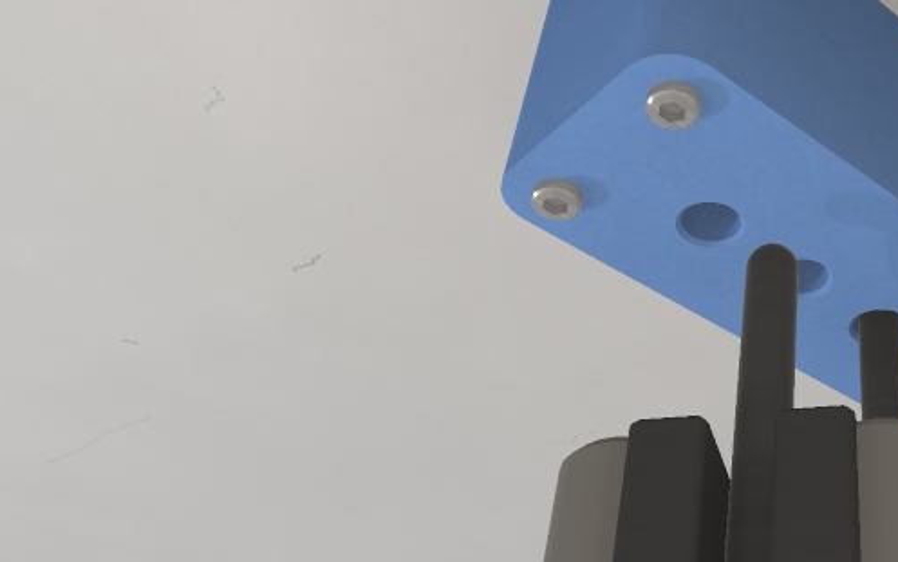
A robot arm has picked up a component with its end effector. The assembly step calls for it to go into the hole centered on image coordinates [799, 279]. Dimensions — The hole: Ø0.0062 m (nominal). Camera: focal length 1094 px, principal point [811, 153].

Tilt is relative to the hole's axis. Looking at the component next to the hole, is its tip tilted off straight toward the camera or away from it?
Its tip is tilted off toward the camera.
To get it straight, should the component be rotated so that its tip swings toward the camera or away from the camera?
Away from the camera
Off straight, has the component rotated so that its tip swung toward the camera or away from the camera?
Toward the camera
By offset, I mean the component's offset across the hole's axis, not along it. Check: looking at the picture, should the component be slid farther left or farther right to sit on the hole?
Farther right
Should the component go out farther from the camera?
Yes
